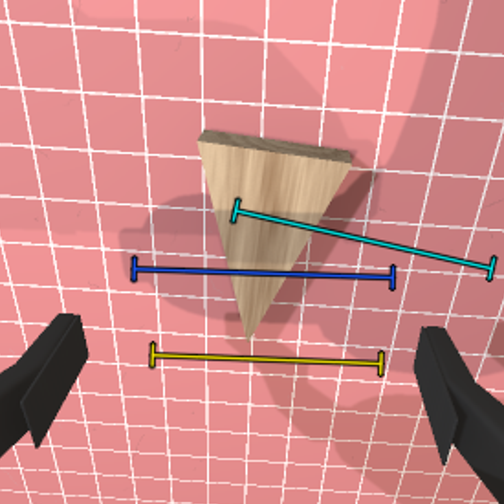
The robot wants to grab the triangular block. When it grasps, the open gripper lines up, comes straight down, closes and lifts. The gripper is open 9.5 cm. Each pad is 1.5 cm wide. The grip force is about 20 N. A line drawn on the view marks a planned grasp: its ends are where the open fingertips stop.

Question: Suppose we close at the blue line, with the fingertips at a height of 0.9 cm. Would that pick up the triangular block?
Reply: Yes.
